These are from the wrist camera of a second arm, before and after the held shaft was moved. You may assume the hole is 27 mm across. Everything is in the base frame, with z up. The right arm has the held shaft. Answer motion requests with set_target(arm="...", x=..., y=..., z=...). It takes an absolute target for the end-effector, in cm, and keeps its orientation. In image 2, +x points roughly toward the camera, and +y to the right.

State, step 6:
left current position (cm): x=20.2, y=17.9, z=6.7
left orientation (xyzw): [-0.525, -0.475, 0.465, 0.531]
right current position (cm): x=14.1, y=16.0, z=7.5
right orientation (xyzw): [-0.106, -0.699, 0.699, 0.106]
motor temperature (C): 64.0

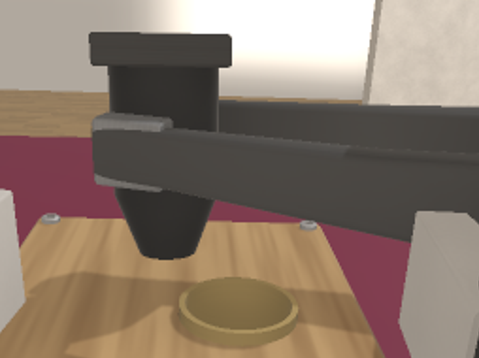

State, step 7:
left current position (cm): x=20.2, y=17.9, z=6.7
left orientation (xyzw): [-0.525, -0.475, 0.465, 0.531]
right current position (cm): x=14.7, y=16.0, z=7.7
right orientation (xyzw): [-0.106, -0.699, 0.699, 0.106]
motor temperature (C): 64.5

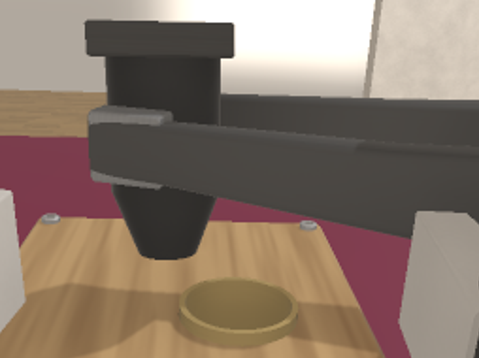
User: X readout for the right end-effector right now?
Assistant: 14.7
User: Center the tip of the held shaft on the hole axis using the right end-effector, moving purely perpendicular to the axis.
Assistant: set_target(arm="right", x=15.3, y=17.8, z=7.7)
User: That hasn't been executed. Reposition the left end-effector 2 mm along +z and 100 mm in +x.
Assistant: set_target(arm="left", x=30.2, y=17.9, z=6.9)
